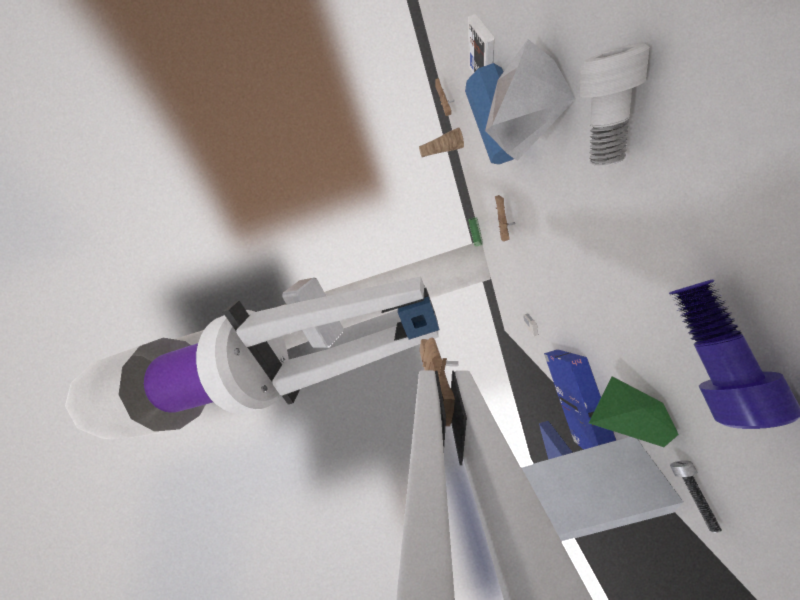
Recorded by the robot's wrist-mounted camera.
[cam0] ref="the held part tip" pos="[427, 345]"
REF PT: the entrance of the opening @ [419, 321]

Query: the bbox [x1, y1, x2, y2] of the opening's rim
[410, 314, 427, 329]

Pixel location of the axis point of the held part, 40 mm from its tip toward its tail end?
[442, 396]

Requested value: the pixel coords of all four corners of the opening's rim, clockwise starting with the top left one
[410, 318], [423, 314], [427, 325], [414, 329]

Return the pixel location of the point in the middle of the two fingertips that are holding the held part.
[443, 391]

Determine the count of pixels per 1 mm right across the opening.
1.6

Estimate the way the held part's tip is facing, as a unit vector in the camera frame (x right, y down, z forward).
[-0.08, -0.41, 0.91]

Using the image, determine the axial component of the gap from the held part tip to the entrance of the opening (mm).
26.8 mm

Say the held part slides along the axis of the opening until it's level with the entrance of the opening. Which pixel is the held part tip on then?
[422, 320]

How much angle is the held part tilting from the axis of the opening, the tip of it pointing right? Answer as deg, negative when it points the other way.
-3.6

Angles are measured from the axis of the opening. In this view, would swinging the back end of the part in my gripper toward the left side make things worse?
No

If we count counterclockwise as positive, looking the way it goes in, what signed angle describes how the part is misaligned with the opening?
-25.7°

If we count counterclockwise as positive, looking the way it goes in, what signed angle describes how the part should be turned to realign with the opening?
25.7°

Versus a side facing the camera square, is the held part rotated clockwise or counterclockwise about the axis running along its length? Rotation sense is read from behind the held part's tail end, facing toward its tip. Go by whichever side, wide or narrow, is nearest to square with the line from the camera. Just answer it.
Clockwise

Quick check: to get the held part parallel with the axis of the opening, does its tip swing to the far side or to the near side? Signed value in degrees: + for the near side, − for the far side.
0.5
